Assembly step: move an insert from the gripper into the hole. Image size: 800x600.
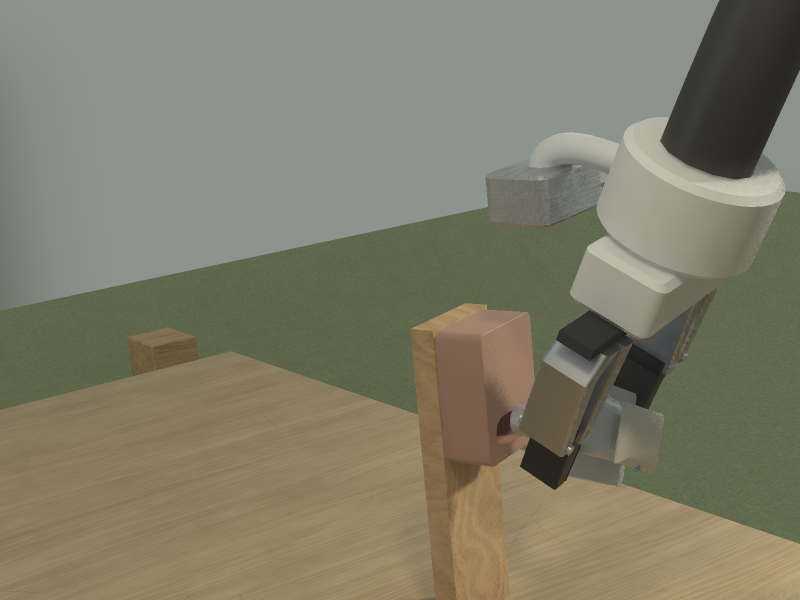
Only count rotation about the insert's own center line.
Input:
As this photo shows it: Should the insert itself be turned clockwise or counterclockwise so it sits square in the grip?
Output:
counterclockwise
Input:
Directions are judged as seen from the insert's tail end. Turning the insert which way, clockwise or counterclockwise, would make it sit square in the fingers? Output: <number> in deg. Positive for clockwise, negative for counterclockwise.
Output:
-31
